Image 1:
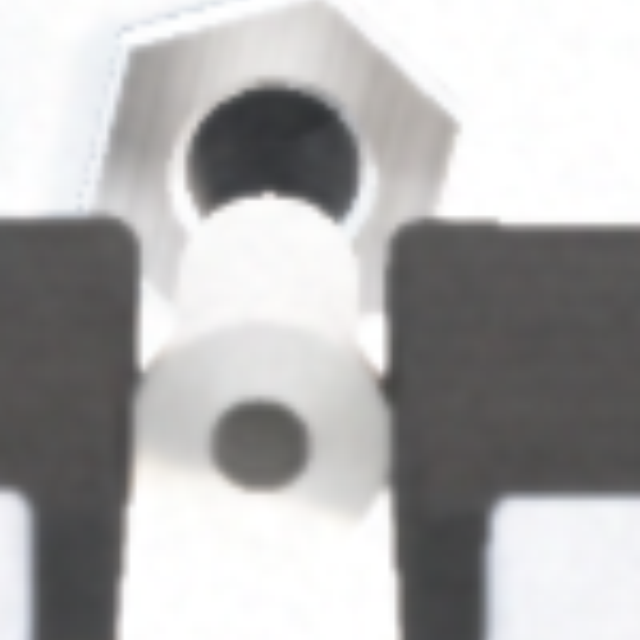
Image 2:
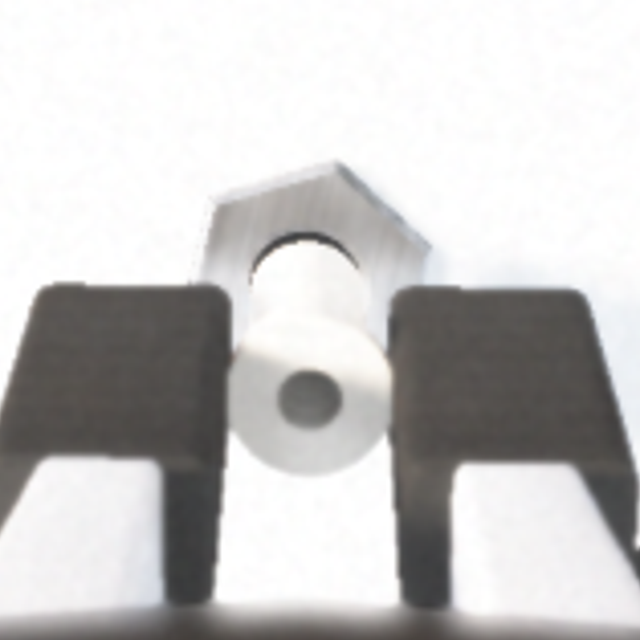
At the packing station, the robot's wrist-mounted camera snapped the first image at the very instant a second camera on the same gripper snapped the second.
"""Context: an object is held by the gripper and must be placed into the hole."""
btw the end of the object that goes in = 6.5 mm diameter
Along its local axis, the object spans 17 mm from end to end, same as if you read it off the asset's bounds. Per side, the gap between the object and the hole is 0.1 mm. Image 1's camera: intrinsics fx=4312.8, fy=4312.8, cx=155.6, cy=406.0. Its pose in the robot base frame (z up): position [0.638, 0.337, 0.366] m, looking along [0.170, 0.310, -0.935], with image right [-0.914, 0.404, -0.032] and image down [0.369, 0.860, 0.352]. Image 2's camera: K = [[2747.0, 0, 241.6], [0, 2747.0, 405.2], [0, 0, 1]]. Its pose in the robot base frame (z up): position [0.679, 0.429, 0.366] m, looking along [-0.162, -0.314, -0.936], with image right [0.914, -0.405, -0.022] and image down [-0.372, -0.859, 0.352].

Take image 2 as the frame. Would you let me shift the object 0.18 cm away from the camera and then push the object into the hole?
Yes. It's already straight, so go ahead.
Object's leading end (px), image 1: (268, 281)
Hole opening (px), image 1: (272, 176)
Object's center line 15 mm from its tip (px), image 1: (261, 427)
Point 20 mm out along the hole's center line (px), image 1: (268, 356)
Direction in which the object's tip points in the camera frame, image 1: [0.04, -0.35, 0.94]
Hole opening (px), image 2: (305, 288)
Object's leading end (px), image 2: (307, 297)
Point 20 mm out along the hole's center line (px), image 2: (304, 406)
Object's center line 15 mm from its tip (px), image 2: (309, 388)
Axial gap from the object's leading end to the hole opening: 0.70 cm
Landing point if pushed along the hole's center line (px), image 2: (307, 259)
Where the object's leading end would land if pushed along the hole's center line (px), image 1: (269, 221)
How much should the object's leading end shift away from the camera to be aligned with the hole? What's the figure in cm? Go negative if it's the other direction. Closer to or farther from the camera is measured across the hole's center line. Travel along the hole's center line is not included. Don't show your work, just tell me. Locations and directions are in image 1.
-0.18
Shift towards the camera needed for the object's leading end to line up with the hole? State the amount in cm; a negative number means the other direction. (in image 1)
+0.18
